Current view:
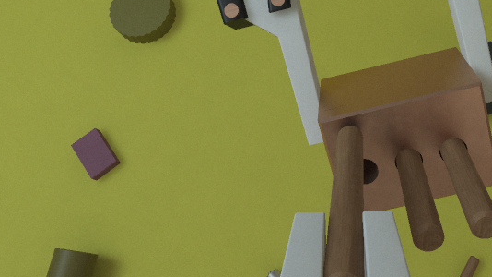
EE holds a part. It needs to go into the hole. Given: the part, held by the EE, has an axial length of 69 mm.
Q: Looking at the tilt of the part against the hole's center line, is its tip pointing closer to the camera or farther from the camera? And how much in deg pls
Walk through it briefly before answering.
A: If it were straight, the part would be seen about 24° from end-on
It's seen about 23° from end-on
Its back end leans 24 - 23 = 1° closer to the camera, so its tip points farther from the camera
=> 1° farther
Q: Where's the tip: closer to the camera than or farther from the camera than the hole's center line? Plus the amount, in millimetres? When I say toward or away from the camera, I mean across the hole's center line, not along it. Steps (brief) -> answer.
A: Tip at (350, 136), hole at (364, 171)
Gap along the axis ≈ 2.2 mm
Pushed straight in, it lands at (350, 133)
Its miss has a component of 39.2 px closer to the camera
Scale that way ≈ 3.18 px/mm
Offset = 39.2 / 3.18 = 12.3 mm
=> 12.3 mm closer
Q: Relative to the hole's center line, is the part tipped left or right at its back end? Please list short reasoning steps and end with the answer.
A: Tip at (350, 136)
50 mm back along its center line: (345, 232)
If it were straight, that would be at (355, 237)
The difference has a component of 9.3 px left
At about 4.97 px/mm, that's 9.3 / 4.97 = 1.9 mm
Its back end leans asin(1.9 / 50) = 2° that way, so its tip points right
=> Left
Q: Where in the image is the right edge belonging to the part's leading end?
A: (359, 136)
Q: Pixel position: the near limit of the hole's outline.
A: (363, 159)
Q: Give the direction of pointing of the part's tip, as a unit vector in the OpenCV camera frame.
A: [0.02, -0.26, 0.96]
